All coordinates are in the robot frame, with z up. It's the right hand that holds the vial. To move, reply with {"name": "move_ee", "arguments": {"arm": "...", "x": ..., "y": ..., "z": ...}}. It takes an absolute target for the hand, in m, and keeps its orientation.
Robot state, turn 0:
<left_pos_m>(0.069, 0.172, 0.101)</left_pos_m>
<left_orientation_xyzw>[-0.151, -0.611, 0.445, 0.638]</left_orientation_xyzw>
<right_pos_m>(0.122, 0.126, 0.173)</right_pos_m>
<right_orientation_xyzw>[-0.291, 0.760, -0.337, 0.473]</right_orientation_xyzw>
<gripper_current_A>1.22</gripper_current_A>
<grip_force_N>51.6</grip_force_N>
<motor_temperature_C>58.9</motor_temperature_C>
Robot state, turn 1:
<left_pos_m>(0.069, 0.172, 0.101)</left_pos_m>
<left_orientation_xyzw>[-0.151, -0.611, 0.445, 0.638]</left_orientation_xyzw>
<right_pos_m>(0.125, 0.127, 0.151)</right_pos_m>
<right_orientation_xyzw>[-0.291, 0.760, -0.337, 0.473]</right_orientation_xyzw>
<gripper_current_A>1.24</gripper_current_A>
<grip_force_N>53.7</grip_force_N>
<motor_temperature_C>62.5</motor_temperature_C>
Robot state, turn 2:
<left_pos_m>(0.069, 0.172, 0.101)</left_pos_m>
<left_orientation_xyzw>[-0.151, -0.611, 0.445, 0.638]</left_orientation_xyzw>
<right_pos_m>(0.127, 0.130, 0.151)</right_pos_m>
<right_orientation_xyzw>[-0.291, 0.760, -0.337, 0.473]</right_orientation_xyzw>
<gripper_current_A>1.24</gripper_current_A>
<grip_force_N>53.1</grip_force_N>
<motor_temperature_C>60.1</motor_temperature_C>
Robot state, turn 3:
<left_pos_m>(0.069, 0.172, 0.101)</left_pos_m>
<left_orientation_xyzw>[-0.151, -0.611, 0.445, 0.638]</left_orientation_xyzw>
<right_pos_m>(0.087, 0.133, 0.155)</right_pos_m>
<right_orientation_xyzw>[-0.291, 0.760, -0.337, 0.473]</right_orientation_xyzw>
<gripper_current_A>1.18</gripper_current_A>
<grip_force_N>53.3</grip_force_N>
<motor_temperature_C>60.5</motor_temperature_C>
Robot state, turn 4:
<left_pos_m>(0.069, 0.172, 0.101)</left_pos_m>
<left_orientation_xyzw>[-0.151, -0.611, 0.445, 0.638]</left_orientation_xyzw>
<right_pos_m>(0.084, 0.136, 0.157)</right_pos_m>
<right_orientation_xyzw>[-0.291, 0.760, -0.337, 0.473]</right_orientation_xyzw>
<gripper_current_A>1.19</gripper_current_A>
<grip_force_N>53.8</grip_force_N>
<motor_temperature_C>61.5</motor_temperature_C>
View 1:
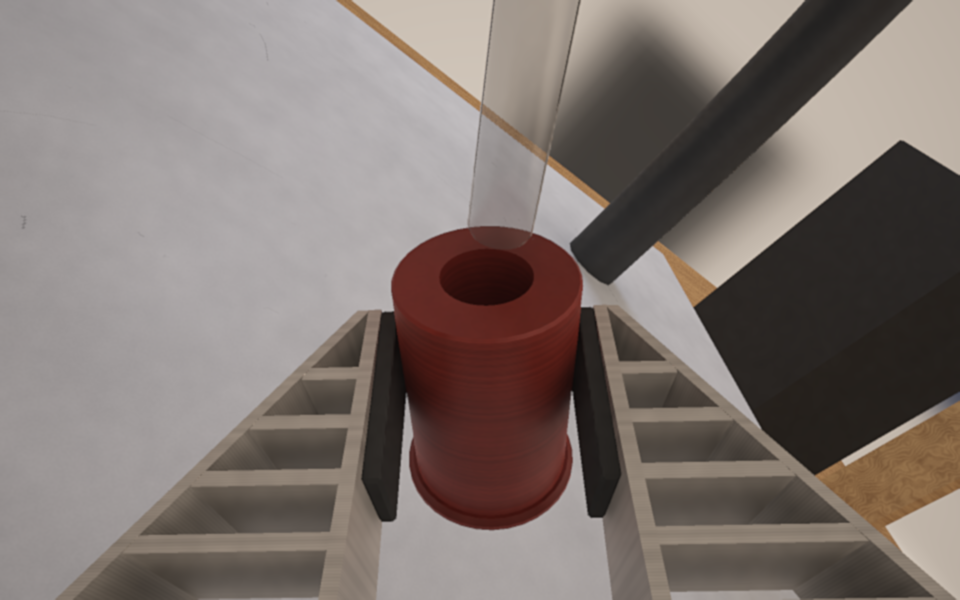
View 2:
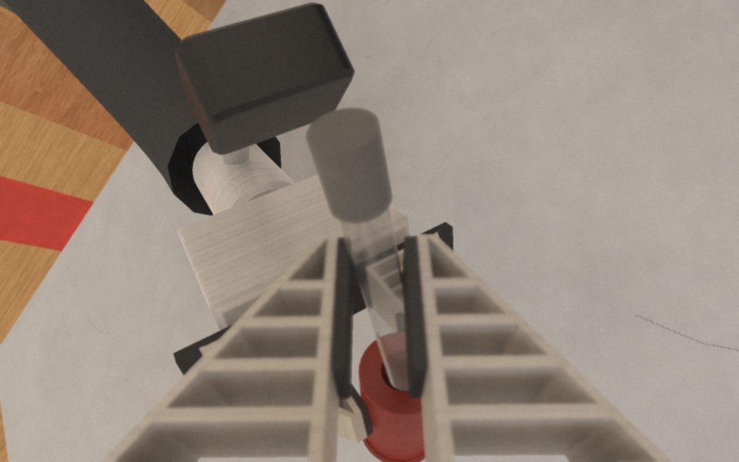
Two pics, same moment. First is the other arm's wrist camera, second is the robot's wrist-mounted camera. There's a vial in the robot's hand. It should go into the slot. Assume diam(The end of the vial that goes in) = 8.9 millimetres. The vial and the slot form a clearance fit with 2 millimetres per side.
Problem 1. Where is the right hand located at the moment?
(0.084, 0.136, 0.157)
